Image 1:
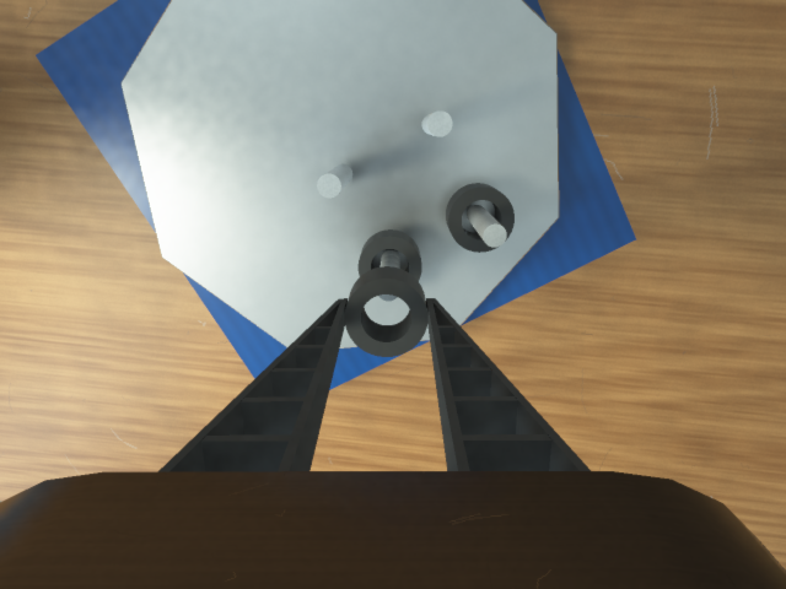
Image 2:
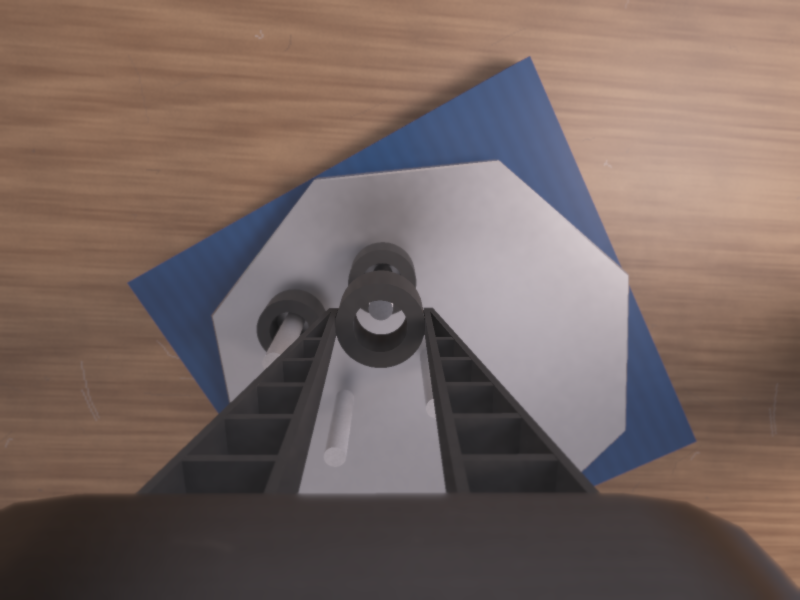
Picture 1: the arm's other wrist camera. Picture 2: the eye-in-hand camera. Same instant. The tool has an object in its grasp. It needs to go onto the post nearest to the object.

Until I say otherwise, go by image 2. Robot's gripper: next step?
It's lined up and straight, so push it straight on.
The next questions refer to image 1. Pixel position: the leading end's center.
[387, 303]
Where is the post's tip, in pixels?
[388, 290]
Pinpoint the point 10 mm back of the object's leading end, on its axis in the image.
[386, 313]
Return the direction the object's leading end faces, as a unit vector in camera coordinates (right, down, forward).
[0.01, -0.30, 0.95]
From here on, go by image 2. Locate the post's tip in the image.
[380, 308]
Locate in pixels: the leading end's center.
[381, 310]
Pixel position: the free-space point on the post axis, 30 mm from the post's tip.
[378, 342]
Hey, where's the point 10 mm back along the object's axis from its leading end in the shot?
[380, 321]
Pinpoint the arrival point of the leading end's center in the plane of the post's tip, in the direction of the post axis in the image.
[381, 302]
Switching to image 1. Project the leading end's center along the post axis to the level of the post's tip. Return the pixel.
[387, 296]
